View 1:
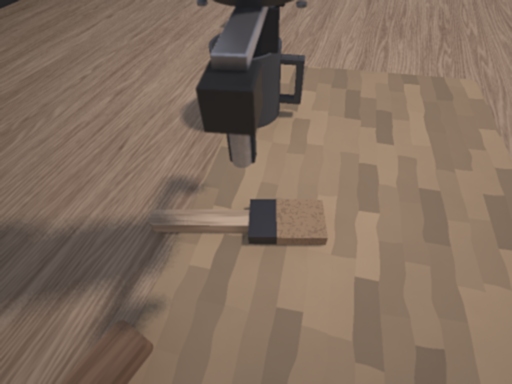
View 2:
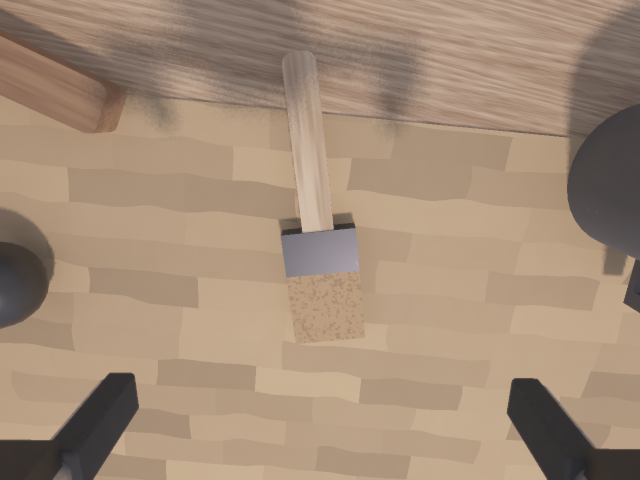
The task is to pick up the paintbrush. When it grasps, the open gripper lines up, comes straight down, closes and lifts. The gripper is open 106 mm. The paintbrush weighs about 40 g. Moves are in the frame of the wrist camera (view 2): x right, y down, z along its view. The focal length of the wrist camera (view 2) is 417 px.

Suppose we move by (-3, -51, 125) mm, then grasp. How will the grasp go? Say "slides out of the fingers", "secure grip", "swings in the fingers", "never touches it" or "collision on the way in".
secure grip

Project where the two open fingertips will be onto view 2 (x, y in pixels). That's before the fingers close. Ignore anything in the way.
(225, 227) and (406, 229)
